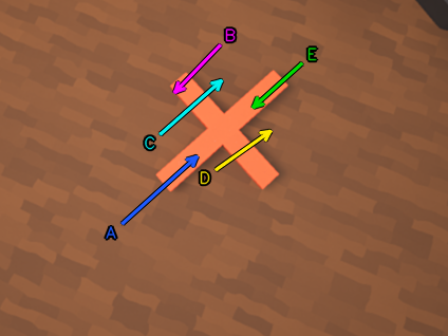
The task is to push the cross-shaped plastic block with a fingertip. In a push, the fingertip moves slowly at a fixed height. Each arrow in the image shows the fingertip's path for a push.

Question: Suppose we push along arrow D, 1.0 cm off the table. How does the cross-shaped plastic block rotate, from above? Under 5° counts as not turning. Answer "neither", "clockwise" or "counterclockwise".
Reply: counterclockwise
